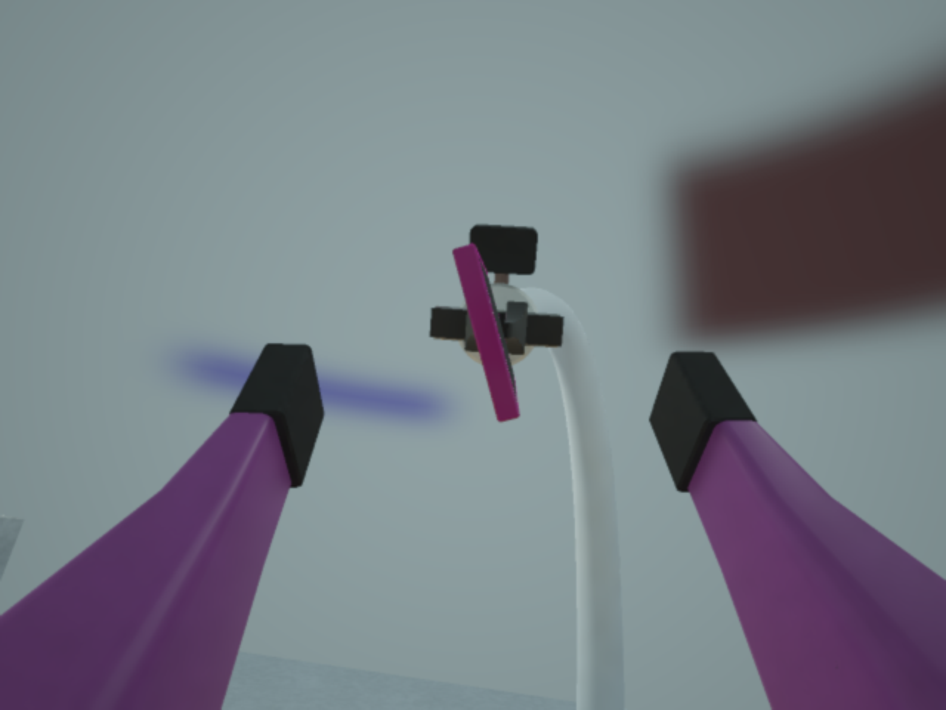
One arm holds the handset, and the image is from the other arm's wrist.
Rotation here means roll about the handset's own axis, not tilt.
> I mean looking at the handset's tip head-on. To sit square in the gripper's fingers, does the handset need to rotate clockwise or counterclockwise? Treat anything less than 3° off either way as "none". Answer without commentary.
Clockwise
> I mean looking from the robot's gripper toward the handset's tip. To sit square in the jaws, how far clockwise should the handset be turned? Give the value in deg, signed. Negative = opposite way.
-19
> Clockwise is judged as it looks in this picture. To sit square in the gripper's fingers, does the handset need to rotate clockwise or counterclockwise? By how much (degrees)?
19° clockwise
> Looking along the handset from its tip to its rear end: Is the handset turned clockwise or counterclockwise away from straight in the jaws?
Counterclockwise
